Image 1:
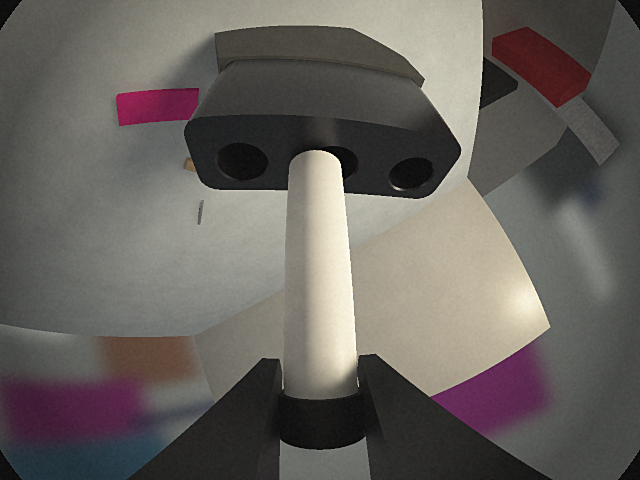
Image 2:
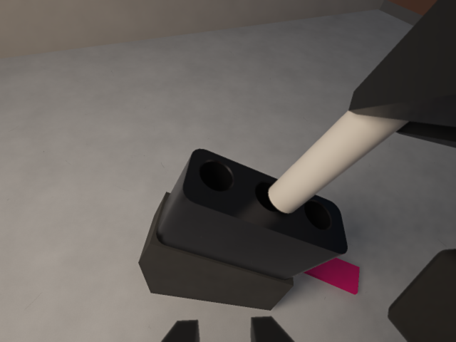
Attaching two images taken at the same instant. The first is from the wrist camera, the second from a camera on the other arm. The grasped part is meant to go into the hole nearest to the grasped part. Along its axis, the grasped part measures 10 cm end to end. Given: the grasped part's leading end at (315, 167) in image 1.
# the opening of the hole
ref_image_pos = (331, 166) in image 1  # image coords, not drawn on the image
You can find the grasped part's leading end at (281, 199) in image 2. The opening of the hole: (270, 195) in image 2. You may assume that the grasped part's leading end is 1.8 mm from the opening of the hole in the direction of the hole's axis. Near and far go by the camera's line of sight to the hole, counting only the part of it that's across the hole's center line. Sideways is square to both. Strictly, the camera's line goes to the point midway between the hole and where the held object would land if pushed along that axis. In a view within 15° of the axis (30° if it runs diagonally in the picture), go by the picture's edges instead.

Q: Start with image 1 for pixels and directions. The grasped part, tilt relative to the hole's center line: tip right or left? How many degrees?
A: 1 degree right
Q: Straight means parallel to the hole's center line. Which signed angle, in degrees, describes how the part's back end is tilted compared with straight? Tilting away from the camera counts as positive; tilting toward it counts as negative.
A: +2°
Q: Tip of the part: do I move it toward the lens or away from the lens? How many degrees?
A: Away from the lens, 2°
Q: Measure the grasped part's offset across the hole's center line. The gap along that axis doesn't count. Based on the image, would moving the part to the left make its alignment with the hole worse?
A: Yes
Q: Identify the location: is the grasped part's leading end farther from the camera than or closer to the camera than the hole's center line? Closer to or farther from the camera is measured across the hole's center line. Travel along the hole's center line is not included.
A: Closer
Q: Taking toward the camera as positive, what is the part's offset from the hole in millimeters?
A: 2.2 mm
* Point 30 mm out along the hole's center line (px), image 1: (337, 224)
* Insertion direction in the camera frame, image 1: [-0.04, -0.88, 0.47]
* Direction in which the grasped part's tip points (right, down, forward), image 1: [-0.03, -0.90, 0.44]
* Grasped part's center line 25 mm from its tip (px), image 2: (305, 178)
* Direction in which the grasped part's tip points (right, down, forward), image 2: [-0.44, 0.57, 0.69]
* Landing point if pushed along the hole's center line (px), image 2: (280, 200)
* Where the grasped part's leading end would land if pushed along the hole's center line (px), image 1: (315, 164)
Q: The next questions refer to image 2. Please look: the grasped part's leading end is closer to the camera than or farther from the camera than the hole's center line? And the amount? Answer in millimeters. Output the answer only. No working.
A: 3.9 mm farther
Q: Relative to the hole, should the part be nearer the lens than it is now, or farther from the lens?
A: Nearer
